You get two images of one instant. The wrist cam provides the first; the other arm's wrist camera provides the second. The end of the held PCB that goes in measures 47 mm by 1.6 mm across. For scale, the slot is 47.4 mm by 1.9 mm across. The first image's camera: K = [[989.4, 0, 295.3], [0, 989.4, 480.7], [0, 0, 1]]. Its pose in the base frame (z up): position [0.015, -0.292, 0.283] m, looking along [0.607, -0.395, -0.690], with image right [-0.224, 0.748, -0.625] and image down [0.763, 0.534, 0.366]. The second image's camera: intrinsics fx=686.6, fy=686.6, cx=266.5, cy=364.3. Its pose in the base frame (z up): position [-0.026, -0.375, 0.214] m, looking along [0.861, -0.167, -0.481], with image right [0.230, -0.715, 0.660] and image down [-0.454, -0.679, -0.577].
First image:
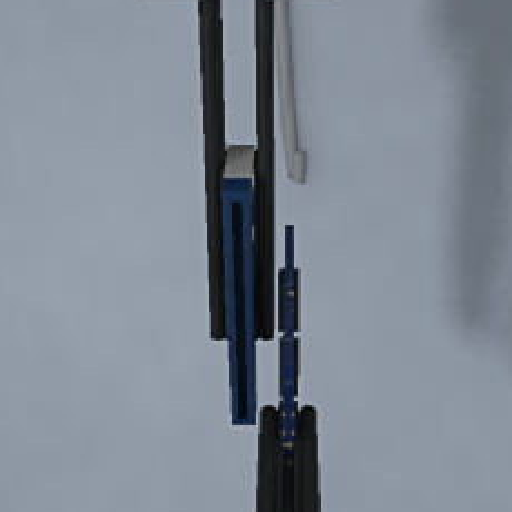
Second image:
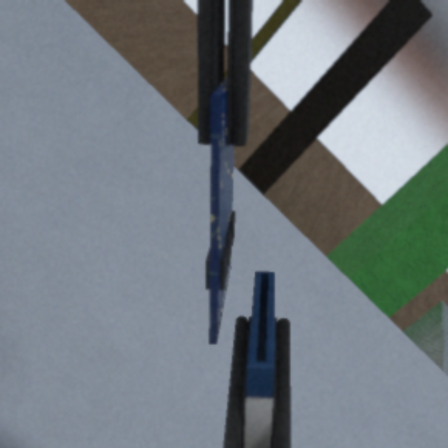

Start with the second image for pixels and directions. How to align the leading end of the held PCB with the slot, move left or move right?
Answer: Right

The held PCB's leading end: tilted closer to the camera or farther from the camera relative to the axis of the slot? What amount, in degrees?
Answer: Closer, 1°

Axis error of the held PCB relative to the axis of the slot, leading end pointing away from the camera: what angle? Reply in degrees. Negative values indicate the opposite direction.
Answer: -1

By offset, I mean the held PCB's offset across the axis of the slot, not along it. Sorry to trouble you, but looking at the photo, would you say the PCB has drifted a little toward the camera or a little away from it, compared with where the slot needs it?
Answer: away
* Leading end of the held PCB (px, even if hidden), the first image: (289, 337)
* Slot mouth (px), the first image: (240, 318)
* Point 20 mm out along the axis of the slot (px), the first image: (235, 374)
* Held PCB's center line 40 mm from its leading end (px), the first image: (288, 467)
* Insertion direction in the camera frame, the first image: [0.00, -0.62, 0.78]
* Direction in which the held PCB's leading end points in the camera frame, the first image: [0.00, -0.64, 0.77]
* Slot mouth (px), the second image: (263, 311)
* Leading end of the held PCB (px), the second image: (221, 300)
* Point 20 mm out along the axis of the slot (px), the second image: (267, 222)
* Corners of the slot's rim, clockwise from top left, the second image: (261, 272), (268, 273), (266, 362), (255, 361)
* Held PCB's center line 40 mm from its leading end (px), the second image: (225, 111)
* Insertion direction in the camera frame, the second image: [-0.04, 0.88, 0.47]
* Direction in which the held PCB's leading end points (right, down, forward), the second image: [-0.05, 0.89, 0.45]
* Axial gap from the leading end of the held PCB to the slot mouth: 1 mm
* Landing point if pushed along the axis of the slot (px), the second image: (221, 303)
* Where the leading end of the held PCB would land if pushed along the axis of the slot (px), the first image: (289, 335)

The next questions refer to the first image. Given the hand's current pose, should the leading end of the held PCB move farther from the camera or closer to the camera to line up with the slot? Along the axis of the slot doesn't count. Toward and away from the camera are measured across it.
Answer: Closer

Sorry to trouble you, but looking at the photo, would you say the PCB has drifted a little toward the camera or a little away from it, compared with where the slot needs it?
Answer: away
